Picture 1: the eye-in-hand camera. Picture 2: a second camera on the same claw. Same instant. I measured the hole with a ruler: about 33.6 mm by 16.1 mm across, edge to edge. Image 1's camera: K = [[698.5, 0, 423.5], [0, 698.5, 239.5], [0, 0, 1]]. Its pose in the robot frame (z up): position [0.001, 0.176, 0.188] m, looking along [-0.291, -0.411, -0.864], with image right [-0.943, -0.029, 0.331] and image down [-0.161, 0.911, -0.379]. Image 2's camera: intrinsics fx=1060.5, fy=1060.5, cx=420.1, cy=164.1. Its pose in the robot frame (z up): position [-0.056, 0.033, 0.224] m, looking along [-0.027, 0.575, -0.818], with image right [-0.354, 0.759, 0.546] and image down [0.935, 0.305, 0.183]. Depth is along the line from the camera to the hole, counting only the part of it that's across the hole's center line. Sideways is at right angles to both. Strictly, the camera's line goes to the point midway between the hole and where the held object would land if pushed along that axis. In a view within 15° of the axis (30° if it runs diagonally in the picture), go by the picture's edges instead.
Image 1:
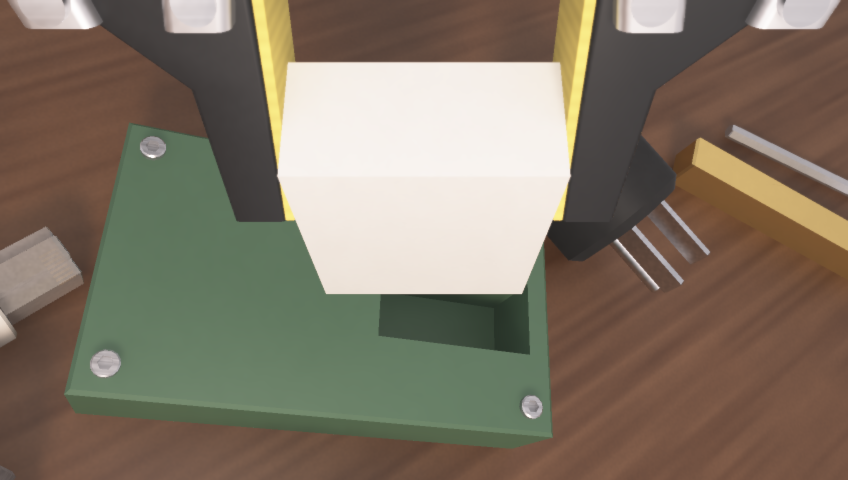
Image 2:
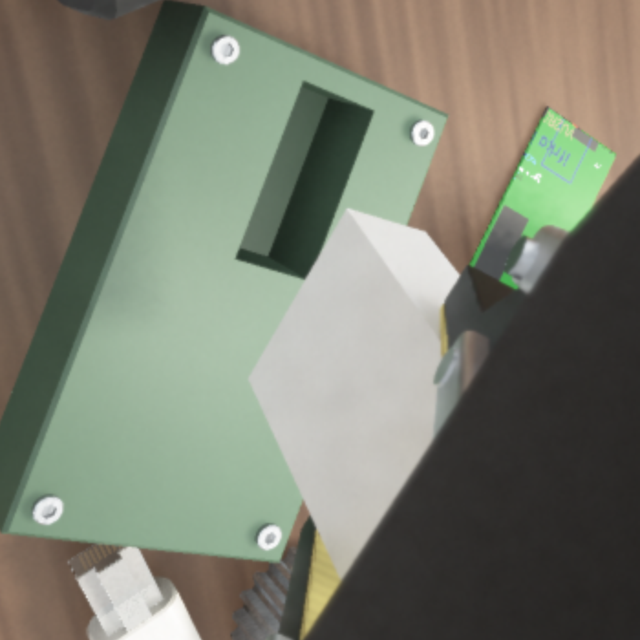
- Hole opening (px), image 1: (457, 308)
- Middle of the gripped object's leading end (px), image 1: (423, 250)
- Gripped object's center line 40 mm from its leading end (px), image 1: (423, 129)
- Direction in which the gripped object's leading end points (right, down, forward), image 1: [0.00, 0.38, 0.92]
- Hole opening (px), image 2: (306, 183)
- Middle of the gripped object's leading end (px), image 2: (336, 305)
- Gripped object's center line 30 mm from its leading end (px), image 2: (414, 433)
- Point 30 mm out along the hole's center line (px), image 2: (394, 220)
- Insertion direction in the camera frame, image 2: [-0.55, -0.18, 0.82]
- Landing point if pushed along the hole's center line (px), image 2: (271, 265)
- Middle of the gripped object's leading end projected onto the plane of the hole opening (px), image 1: (384, 294)

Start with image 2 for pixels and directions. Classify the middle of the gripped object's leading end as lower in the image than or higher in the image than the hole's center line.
Lower

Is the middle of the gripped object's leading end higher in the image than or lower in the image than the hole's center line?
Lower

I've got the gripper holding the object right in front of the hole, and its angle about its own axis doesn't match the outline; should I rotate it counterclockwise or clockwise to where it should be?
Rotate it 1.9° clockwise.

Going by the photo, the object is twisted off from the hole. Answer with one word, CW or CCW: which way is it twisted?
CCW
